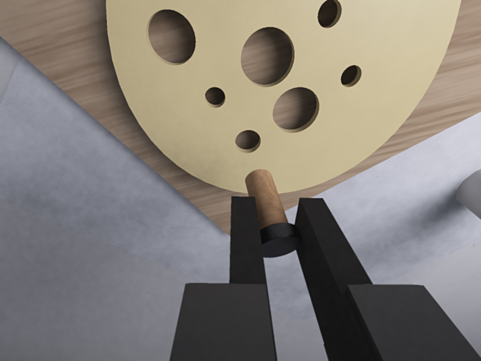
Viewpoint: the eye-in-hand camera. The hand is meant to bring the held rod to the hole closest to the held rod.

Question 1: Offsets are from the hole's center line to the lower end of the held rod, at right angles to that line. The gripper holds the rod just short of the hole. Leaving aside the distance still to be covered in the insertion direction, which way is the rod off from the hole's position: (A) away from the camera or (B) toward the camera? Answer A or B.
B

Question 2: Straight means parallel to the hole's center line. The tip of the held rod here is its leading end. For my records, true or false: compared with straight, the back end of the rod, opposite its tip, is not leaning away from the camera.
False

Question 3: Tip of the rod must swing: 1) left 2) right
2

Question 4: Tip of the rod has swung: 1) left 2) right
1

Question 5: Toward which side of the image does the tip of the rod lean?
Left
